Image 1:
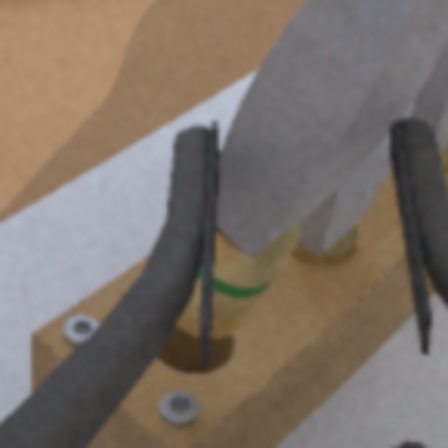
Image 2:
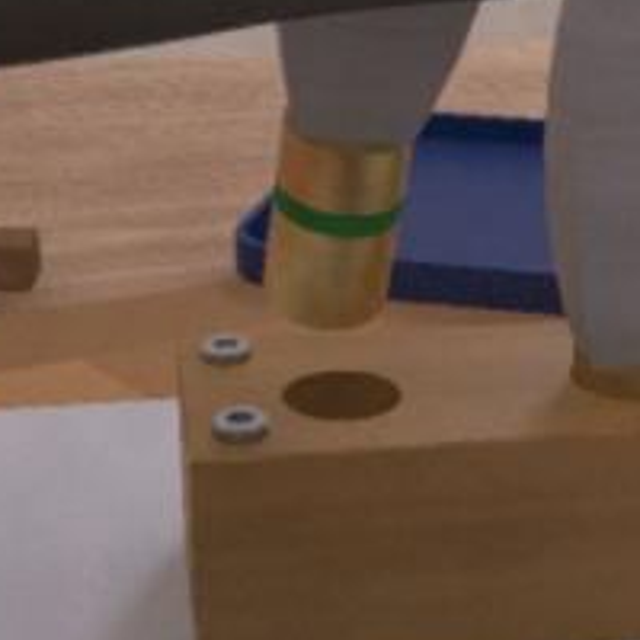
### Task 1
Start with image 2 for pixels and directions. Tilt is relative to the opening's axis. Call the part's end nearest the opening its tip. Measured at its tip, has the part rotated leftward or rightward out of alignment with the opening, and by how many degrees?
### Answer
Leftward, 7°

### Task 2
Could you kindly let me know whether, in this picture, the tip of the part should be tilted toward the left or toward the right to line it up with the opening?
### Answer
The tip should be tilted toward the right.

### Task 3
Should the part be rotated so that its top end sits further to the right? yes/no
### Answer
no

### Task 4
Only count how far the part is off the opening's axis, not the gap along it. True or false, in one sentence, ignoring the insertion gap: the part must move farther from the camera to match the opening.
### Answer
True, it must move farther from the camera.

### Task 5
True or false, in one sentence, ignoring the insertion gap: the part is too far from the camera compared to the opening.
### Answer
False, it is not too far from the camera.

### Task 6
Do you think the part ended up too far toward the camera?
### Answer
Yes

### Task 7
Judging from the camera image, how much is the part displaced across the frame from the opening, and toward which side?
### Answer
1.9 mm toward the left

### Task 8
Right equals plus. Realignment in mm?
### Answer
1.9 mm

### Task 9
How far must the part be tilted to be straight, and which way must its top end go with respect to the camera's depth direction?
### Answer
14 degrees, top end away from the camera

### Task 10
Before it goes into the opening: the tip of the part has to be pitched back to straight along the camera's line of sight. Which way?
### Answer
Toward the lens

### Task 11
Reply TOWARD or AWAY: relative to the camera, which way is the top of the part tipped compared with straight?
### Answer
TOWARD
